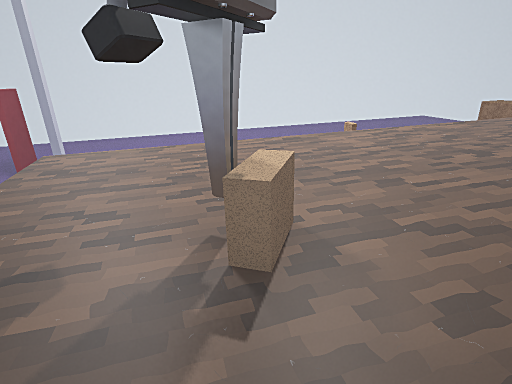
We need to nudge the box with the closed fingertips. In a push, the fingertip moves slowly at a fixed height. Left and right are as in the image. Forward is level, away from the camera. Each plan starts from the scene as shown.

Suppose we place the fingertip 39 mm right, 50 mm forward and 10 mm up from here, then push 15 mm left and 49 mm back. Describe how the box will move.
It slides, and turns counterclockwise by about 5° (seen from above).

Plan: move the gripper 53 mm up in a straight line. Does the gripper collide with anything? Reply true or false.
false

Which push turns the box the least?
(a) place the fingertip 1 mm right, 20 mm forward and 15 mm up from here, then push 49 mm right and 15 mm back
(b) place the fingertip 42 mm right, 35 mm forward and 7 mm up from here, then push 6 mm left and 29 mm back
(b)
